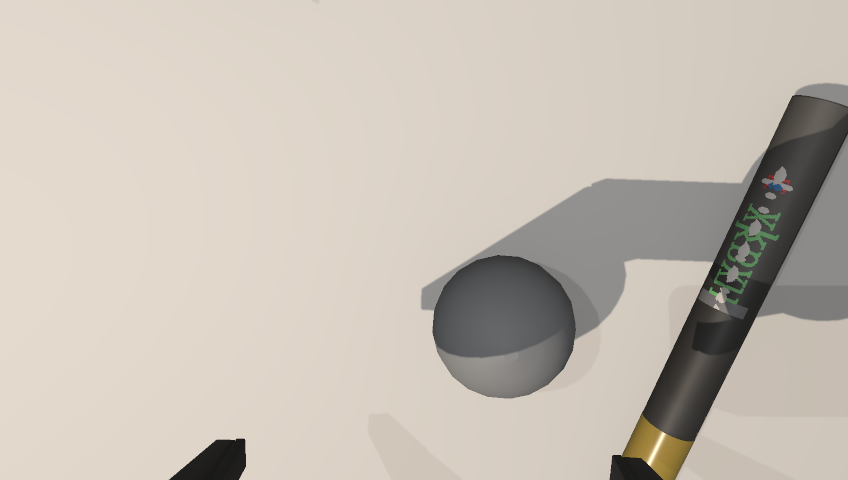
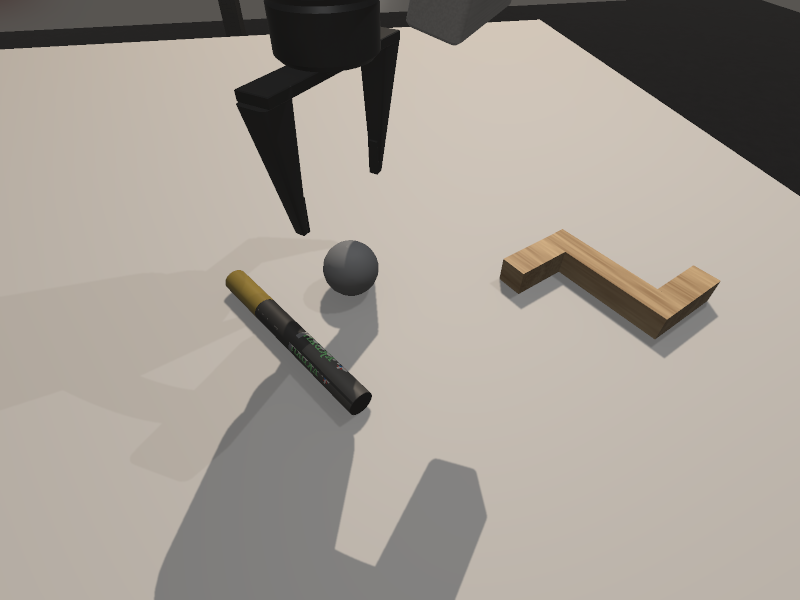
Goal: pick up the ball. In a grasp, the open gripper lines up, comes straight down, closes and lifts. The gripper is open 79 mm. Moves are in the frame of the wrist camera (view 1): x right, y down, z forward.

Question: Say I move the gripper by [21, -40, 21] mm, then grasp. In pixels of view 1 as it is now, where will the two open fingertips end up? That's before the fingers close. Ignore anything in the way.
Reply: [353, 264] and [667, 276]

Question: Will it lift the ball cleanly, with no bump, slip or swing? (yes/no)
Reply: no

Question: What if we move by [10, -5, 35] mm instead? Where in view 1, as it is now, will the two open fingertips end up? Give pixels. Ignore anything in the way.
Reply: [321, 389] and [607, 401]

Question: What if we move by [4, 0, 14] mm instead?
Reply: [280, 429] and [608, 443]
